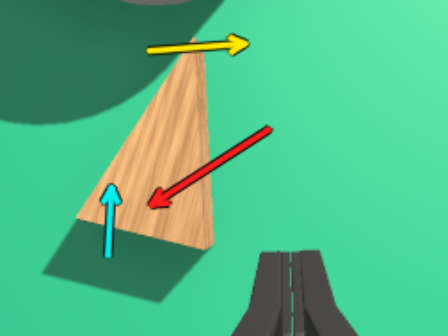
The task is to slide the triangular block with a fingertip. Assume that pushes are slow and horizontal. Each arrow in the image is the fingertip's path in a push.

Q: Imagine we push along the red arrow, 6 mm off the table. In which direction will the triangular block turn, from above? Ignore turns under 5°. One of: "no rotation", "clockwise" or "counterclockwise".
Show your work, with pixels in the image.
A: The push goes from (268, 129) to (152, 204).
In the image, it goes mostly left.
The center of mass is at (166, 167). Projected to the push's height, it's at (171, 168).
The push's line passes below the center of mass.
Pushing left, below the center of mass, turns it clockwise.
Answer: clockwise
